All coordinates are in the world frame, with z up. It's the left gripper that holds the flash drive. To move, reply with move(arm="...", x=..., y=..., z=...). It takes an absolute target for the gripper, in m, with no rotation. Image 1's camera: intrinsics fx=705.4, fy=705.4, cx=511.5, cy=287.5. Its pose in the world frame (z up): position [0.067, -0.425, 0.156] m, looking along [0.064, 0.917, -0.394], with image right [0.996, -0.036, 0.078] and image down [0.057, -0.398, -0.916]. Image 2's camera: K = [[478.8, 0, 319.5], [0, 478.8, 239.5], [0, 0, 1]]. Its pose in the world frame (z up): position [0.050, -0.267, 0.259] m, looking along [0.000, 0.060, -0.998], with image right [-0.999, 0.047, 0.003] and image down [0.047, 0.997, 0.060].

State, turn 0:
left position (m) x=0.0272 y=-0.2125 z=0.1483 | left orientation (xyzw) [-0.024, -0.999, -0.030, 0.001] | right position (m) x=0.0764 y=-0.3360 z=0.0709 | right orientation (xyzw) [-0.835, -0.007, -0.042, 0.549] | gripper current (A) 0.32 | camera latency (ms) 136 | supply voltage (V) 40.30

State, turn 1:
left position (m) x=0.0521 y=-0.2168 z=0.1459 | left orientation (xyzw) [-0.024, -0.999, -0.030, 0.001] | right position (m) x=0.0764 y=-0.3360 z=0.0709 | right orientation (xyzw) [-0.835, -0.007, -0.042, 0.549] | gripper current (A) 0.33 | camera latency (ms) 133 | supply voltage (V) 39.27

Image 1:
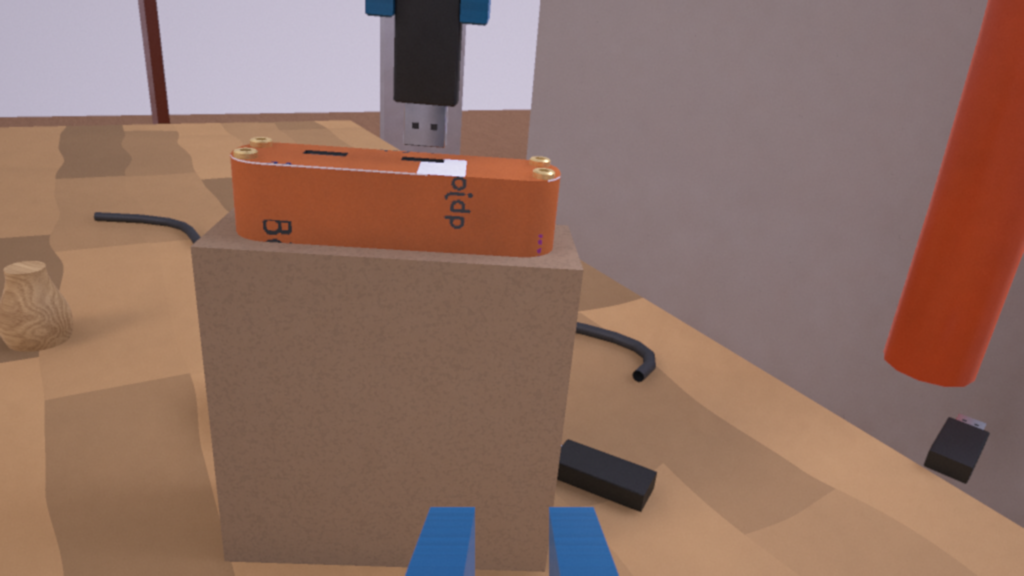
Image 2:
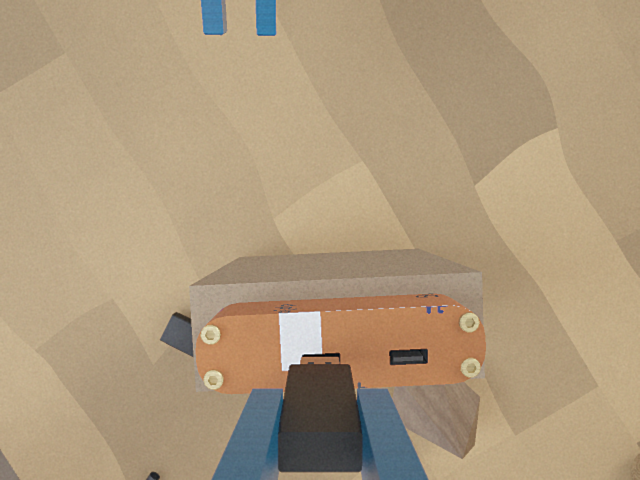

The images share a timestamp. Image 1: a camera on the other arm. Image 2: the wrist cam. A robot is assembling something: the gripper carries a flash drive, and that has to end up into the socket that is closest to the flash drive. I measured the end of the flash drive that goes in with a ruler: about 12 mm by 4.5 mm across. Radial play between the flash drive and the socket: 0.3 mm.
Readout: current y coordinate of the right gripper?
-0.3360 m
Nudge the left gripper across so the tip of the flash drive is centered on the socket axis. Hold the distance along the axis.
move(arm="left", x=0.0516, y=-0.2162, z=0.1459)
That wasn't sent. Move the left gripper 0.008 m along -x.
move(arm="left", x=0.0441, y=-0.2168, z=0.1459)
